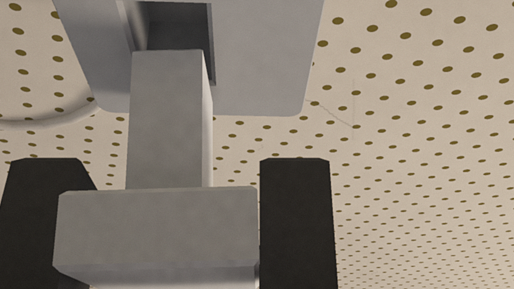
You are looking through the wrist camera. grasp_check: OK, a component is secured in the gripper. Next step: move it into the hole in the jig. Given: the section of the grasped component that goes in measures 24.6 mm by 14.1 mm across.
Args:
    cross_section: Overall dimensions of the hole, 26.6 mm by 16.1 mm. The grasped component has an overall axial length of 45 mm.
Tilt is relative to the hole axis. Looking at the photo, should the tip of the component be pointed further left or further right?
It should be pointed further right.
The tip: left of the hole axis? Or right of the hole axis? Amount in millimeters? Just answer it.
1.6 mm right
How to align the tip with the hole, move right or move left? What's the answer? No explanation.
Left
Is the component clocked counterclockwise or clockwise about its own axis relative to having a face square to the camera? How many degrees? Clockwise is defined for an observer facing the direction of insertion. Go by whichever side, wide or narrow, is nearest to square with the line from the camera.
8.8° counterclockwise
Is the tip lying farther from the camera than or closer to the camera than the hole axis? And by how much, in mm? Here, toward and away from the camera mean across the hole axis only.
7.1 mm farther
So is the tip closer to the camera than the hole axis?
No
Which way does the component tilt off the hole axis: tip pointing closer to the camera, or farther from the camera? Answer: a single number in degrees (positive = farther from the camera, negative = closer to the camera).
-5.4
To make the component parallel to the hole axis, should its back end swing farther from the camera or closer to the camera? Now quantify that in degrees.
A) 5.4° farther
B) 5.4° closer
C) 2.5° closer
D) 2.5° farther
B
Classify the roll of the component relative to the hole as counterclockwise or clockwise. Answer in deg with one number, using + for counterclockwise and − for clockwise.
2.4
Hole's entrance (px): [171, 47]
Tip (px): [176, 77]
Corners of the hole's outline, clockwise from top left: [121, 3], [206, 6], [211, 83], [142, 81]
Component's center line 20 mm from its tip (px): [174, 162]
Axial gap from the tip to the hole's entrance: 2.6 mm
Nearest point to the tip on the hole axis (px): [170, 57]
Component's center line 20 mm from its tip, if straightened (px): [169, 158]
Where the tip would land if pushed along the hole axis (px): [177, 67]
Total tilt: 6.2°
